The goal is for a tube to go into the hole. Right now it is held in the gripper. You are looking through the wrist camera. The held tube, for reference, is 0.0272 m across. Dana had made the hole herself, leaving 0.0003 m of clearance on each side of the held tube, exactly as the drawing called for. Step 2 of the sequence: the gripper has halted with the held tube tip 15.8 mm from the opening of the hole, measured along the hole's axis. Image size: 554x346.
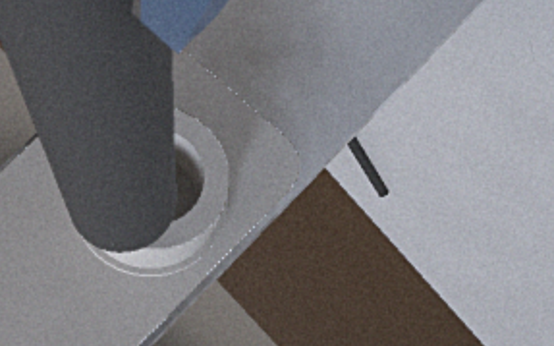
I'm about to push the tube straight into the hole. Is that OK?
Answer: Not yet. Tilt the tube's tail end 5° to the right and 2° toward the viewer, pivoting on its tip. Shift the tube 7 mm to the right and 13 mm away from the viewer. Then slide it straight in.

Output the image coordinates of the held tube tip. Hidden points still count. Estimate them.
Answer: [122, 200]

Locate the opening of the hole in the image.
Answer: [153, 175]

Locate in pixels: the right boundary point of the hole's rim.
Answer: [204, 181]

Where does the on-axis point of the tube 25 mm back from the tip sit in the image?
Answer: [114, 162]

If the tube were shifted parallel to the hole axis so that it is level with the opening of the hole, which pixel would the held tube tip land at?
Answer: [120, 218]

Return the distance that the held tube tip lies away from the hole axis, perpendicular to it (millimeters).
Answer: 15
